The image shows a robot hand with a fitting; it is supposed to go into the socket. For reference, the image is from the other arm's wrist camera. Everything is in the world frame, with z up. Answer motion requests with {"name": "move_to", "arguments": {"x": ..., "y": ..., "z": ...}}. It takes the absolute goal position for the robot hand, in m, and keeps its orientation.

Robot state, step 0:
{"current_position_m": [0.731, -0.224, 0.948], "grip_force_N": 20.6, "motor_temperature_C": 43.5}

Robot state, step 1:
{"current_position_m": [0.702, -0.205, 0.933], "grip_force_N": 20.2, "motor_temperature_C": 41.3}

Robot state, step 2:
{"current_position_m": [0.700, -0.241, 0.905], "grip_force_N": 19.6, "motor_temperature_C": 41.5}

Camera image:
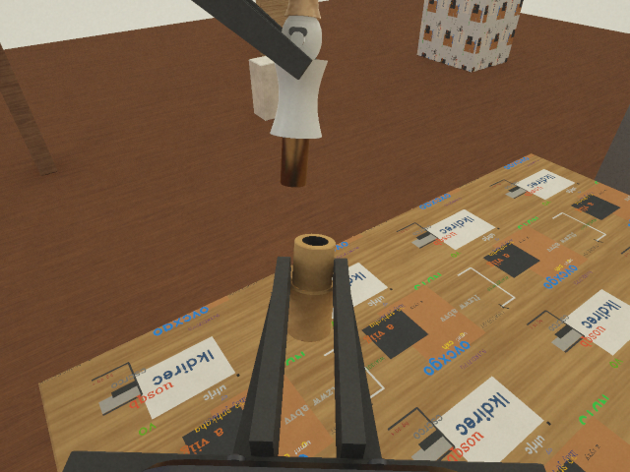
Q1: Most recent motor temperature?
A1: 41.5 C
